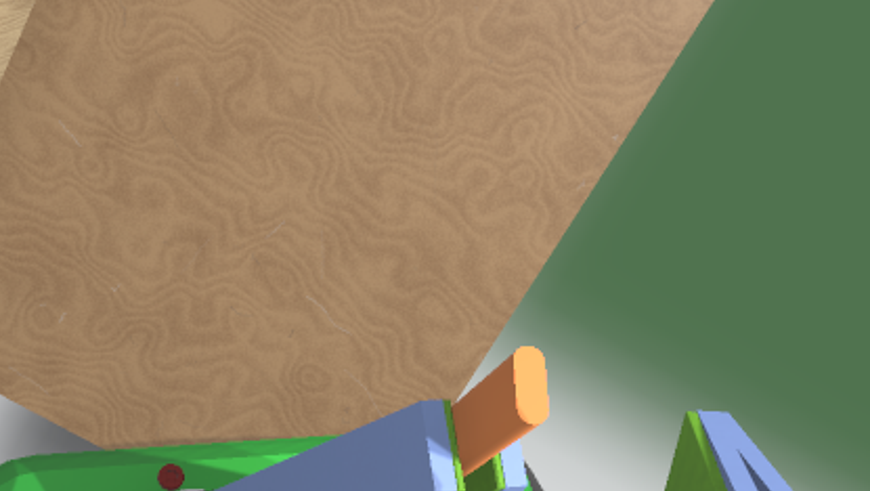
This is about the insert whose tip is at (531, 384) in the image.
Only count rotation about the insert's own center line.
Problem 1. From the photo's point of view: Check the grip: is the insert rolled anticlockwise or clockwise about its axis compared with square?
Clockwise

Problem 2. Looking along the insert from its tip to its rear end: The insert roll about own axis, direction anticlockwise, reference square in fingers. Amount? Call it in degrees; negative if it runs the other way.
-6.1

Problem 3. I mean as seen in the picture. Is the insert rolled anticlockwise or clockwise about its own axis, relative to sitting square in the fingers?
Clockwise

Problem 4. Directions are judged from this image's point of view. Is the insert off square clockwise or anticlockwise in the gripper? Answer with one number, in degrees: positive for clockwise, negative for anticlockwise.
6.1
